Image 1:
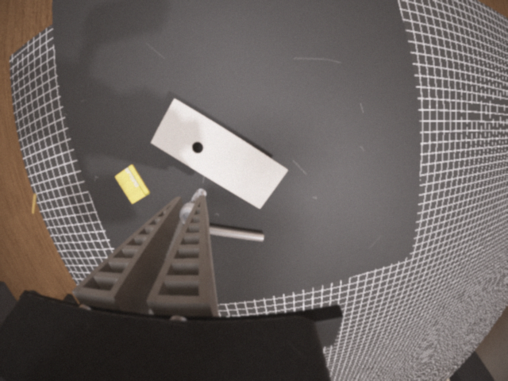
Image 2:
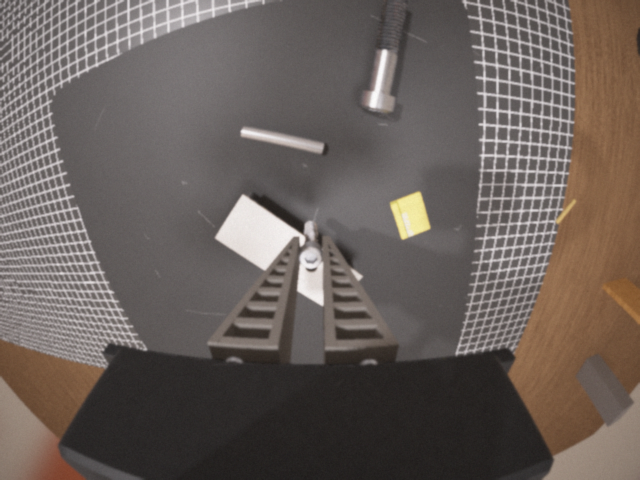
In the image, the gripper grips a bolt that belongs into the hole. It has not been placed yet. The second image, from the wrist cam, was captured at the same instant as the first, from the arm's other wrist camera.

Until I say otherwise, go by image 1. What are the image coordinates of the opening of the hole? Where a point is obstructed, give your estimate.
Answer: (197, 147)

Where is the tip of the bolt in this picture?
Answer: (201, 193)

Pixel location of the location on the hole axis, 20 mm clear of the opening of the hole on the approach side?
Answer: (191, 152)

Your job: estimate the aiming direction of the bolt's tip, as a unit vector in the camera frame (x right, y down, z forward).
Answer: [-0.01, -0.33, 0.94]

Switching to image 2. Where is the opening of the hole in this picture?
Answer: (311, 267)

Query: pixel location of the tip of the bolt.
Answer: (311, 226)

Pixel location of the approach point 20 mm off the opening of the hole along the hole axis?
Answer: (310, 282)

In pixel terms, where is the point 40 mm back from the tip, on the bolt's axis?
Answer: (310, 257)

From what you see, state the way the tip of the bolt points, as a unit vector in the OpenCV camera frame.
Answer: [-0.02, -0.45, 0.89]

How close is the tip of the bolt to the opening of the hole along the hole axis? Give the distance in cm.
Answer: 0.66 cm

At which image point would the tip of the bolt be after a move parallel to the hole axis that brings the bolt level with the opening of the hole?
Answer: (311, 222)

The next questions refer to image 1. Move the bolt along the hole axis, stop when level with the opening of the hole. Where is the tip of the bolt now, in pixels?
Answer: (202, 190)

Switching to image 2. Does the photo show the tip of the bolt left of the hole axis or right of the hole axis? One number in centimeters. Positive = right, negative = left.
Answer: -0.18

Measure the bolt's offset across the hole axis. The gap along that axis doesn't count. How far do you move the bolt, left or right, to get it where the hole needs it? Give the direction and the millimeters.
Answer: 1.8 mm right

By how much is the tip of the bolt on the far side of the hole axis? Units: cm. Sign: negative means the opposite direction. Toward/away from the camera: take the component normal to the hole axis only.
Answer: -3.44

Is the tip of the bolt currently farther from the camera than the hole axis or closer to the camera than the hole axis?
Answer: closer

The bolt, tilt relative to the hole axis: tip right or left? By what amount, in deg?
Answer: left, 1°

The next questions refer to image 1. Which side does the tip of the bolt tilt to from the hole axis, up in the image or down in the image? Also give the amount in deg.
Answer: Hard to tell from this view: somewhere between 19° up and 21° down. I'd look again from closer, or from another side.
